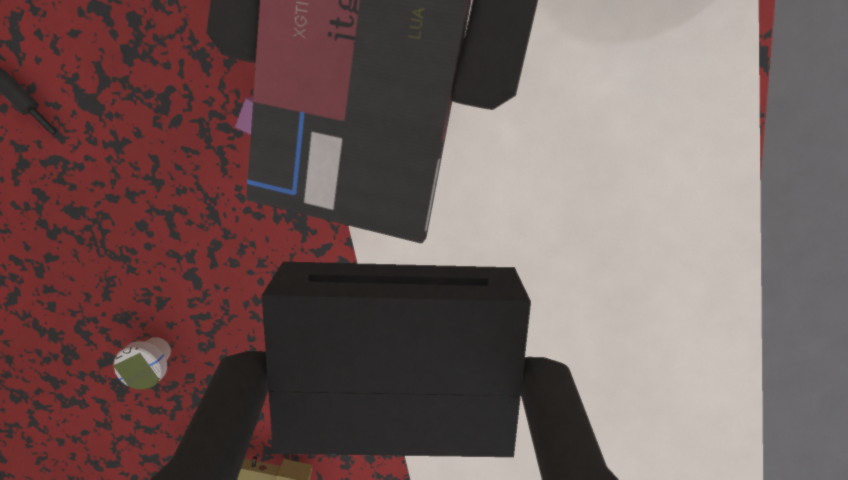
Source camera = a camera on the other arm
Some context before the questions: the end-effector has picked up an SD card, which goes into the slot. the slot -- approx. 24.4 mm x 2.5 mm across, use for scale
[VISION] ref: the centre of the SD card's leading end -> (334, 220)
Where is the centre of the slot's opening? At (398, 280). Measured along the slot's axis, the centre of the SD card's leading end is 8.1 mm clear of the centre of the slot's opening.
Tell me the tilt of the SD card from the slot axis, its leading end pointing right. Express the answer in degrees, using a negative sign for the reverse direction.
-8
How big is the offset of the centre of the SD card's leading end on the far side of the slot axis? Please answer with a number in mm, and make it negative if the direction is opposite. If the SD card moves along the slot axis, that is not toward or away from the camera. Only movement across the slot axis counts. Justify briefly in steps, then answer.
Leading end at (334, 220), slot at (398, 280)
Gap along the axis ≈ 8.1 mm
Pushed straight in, it lands at (336, 278)
Its miss has a component of 2.5 px to the far side
Scale that way ≈ 2.97 px/mm
Offset = 2.5 / 2.97 = 0.8 mm
So: 0.8
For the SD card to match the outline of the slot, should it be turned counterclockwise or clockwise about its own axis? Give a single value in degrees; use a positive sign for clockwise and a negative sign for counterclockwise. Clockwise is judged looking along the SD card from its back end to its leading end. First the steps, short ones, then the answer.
Across its leading end, its midline runs from (250, 199) to (424, 242)
Matched to the slot, that would run from (240, 204) to (426, 235)
So it's rolled about 14° clockwise
So: -14
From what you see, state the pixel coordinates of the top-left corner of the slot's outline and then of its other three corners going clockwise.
(308, 274), (488, 278), (490, 286), (304, 281)
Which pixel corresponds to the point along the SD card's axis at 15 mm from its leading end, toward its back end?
(350, 101)
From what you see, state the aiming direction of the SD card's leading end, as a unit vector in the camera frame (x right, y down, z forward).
[-0.17, 0.93, 0.32]
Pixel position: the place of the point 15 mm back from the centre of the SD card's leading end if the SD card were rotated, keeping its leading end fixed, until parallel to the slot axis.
(332, 99)
